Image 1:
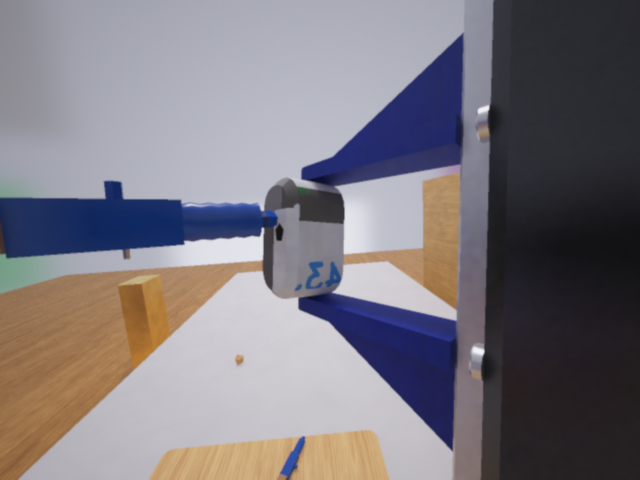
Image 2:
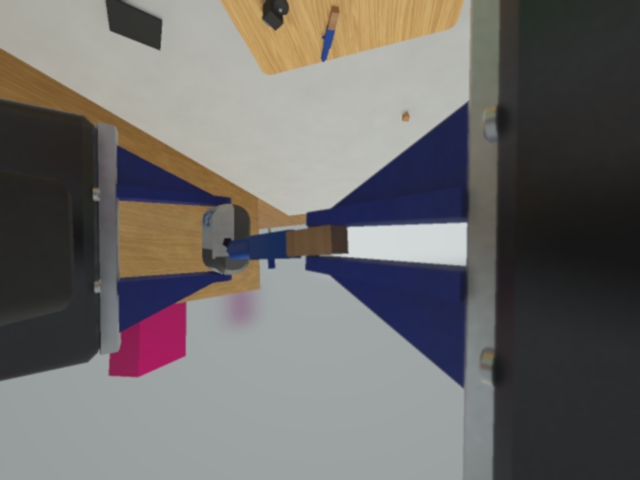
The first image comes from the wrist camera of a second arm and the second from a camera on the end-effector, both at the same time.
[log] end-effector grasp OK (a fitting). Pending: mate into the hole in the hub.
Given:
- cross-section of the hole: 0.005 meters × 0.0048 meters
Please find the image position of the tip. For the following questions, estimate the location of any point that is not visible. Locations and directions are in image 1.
[275, 219]

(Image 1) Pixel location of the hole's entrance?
[279, 232]

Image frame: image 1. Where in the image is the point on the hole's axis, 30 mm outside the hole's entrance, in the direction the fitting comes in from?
[140, 227]

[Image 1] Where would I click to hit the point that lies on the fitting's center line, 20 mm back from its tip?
[191, 222]

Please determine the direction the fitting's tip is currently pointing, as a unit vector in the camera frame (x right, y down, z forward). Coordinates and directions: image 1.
[0.84, -0.07, 0.53]

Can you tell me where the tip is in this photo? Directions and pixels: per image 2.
[229, 250]

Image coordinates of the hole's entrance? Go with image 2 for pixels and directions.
[227, 242]

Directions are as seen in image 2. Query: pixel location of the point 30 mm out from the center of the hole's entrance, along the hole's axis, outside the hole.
[258, 245]

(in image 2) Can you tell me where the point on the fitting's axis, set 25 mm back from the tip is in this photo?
[259, 247]

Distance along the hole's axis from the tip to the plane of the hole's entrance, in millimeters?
1 mm

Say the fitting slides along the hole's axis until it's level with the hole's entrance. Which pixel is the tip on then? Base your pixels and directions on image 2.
[228, 250]

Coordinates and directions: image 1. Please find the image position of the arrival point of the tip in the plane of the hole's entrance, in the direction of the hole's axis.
[278, 219]

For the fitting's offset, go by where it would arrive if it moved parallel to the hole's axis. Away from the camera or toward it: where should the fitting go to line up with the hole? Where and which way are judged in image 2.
Toward it

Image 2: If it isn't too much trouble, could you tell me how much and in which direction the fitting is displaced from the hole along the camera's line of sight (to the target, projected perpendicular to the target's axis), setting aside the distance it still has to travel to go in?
1 mm away from the camera

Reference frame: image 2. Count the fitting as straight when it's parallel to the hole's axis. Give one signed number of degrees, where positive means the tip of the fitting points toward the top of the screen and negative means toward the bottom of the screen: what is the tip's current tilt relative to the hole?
-6

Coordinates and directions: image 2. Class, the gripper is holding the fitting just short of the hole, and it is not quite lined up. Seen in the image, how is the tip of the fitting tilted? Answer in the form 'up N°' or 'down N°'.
down 6°

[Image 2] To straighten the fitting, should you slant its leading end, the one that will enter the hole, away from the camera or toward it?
away

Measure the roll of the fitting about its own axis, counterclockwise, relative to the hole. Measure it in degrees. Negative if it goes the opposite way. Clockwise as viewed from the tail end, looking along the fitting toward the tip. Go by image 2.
-2

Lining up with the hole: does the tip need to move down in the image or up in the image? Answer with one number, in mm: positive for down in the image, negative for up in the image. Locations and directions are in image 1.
3

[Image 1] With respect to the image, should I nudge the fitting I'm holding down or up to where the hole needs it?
down
